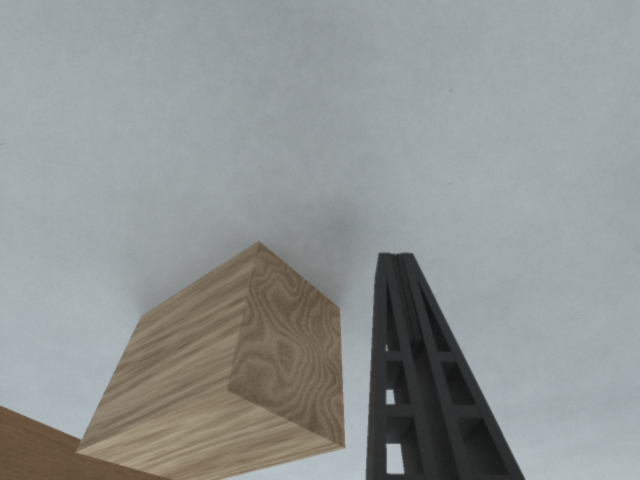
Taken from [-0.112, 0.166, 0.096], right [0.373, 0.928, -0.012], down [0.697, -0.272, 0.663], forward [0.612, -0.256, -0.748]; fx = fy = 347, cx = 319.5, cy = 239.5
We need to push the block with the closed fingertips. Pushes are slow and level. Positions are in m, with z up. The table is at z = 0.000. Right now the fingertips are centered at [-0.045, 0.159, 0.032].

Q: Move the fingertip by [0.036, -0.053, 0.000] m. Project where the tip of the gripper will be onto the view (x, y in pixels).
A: [273, 367]

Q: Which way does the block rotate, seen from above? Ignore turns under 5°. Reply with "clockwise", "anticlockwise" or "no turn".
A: clockwise

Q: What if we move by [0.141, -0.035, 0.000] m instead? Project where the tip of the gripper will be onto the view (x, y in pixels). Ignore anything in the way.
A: [394, 453]

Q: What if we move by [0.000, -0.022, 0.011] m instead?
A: [315, 317]

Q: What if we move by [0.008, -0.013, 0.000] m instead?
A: [353, 295]

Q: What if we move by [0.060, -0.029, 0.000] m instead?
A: [357, 384]

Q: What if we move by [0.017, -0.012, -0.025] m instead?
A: [361, 253]
